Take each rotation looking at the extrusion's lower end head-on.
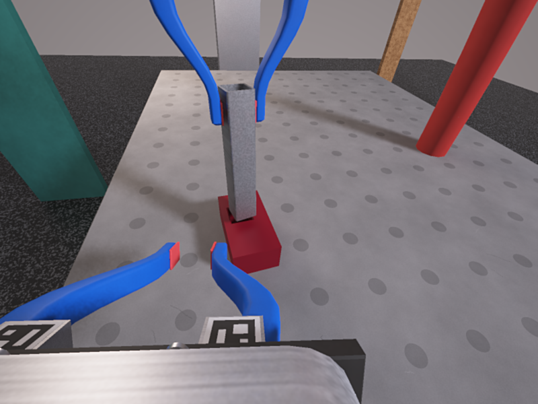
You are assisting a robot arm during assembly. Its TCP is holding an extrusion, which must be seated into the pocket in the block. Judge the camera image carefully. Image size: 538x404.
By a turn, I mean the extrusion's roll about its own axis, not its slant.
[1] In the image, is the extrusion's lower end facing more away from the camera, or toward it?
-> Away
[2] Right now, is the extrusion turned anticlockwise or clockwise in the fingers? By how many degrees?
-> 9 degrees clockwise
